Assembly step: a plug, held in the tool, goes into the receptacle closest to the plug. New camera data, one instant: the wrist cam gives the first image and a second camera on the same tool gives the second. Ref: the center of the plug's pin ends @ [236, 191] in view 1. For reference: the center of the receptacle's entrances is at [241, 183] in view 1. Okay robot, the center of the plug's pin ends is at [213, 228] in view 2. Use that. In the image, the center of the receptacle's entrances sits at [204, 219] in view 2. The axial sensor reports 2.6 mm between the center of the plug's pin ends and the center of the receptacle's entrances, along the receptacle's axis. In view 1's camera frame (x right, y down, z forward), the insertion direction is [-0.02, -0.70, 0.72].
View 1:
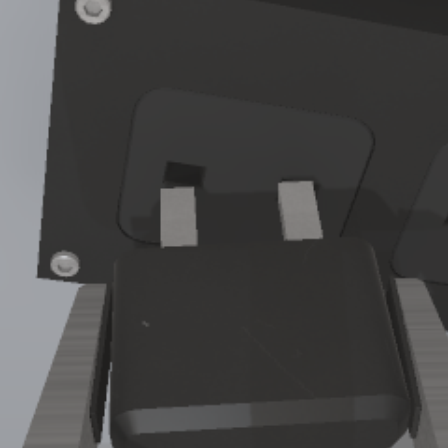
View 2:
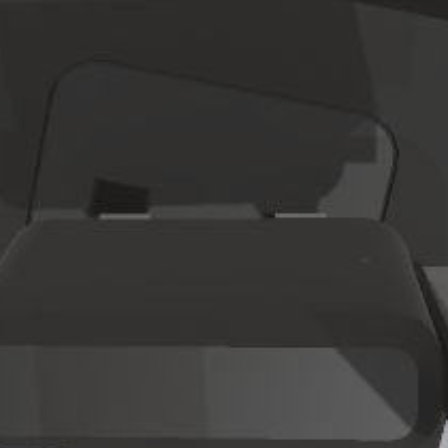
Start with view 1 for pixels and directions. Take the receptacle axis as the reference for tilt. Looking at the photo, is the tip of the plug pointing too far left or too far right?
It's pointing too far left.

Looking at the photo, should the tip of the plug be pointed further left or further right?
It should be pointed further right.

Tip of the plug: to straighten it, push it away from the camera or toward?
Away

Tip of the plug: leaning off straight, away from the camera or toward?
Toward

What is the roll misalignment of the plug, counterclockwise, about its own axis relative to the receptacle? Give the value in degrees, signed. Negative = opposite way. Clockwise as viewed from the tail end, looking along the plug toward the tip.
+13

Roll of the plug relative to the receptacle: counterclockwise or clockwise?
Counterclockwise
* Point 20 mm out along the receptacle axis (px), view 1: [245, 253]
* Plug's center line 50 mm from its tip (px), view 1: [258, 407]
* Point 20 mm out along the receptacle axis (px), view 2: [203, 273]
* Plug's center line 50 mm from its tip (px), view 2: [192, 366]
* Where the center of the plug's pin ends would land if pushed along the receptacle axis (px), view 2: [213, 221]
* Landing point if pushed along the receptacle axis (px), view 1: [235, 183]

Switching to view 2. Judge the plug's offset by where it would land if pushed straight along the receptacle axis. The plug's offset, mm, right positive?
1 mm

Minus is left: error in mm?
1 mm

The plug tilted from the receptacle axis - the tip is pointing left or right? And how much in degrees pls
Right, 2 degrees

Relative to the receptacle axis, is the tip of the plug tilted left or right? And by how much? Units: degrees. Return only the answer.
Right, 2 degrees
